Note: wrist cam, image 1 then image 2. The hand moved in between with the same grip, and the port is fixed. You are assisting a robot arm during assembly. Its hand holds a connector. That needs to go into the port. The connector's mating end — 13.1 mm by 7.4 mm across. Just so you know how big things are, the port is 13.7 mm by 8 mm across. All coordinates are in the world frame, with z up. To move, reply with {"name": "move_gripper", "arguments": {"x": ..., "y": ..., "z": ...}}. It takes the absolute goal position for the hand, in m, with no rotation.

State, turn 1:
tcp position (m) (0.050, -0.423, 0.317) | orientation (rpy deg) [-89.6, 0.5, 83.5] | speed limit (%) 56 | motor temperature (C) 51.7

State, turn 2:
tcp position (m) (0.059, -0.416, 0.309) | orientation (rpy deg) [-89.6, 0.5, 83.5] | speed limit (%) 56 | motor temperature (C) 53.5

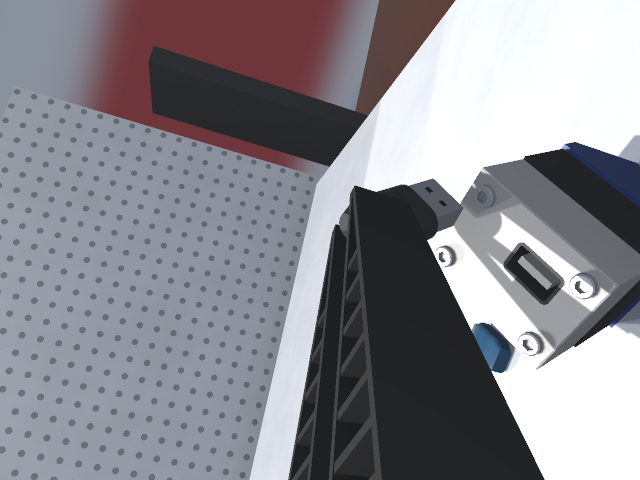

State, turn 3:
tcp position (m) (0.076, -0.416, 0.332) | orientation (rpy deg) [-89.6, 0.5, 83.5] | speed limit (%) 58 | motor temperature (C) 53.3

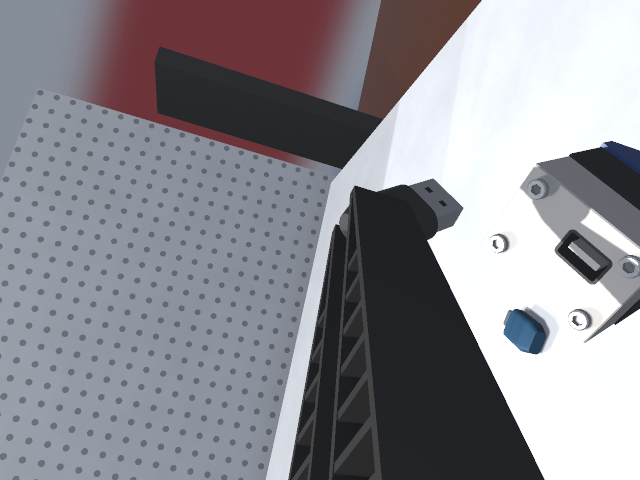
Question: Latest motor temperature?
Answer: 53.3 C

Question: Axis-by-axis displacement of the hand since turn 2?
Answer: (0.017, 0.000, 0.023)
